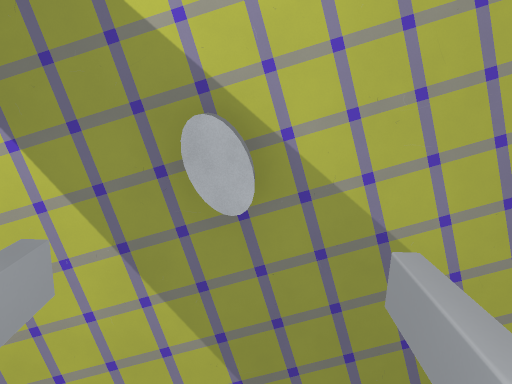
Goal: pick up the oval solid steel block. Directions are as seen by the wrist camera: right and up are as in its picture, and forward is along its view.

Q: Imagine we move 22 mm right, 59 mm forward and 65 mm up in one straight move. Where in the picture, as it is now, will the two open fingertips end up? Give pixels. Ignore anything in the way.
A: (166, 105) and (390, 114)

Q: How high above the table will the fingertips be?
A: 54 mm

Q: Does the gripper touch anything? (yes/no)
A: no

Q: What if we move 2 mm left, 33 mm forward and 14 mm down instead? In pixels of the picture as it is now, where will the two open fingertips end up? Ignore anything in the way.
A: (93, 285) and (355, 294)

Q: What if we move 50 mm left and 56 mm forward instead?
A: (10, 243) and (238, 251)

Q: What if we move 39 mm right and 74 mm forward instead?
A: (205, 239) and (412, 246)

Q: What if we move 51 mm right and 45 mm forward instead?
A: (225, 247) and (468, 256)

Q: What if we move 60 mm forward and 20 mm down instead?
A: (120, 284) and (343, 292)

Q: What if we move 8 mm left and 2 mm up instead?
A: (27, 261) and (363, 272)

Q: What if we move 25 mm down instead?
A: (52, 346) and (388, 358)
